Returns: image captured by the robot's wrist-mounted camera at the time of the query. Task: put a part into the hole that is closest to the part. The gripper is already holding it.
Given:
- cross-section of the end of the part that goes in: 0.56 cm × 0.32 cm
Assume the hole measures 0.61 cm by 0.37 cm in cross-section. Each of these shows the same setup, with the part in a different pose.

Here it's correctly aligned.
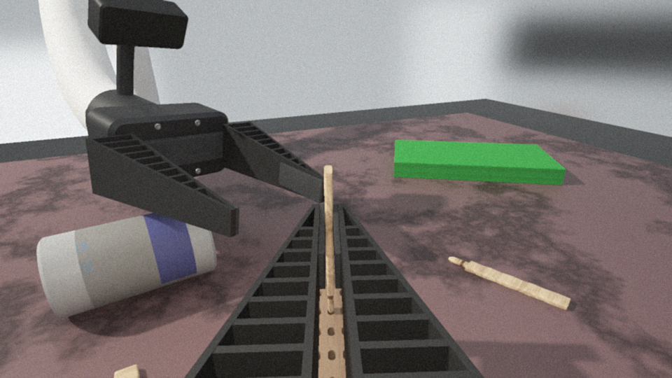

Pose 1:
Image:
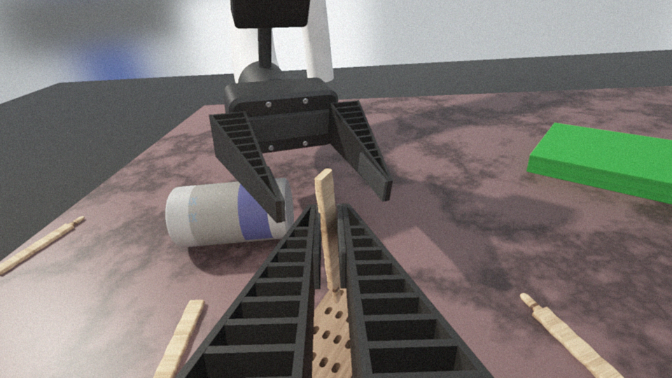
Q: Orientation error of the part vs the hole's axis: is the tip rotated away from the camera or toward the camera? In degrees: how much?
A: 0°

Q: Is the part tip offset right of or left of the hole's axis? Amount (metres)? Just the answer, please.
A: 0.000 m

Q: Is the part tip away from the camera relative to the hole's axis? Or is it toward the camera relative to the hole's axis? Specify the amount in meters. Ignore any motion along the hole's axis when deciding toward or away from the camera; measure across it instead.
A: 0.000 m

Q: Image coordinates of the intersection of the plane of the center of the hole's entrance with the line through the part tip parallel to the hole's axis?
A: [338, 314]

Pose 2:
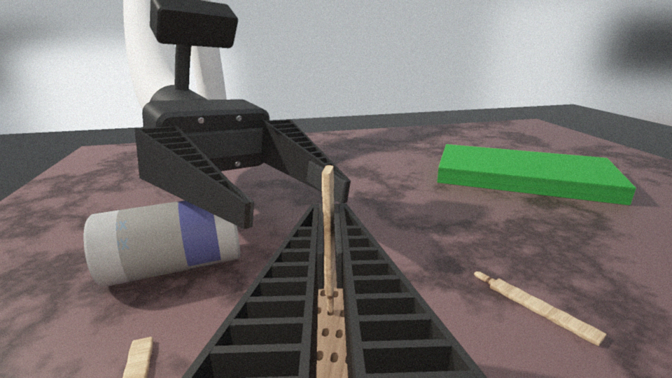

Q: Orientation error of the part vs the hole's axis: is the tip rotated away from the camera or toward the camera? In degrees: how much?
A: 0°

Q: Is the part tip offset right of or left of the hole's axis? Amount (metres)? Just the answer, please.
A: 0.000 m

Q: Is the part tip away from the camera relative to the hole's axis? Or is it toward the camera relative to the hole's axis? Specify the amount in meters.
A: 0.000 m

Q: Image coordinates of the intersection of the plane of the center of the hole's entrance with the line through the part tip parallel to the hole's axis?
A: [330, 311]
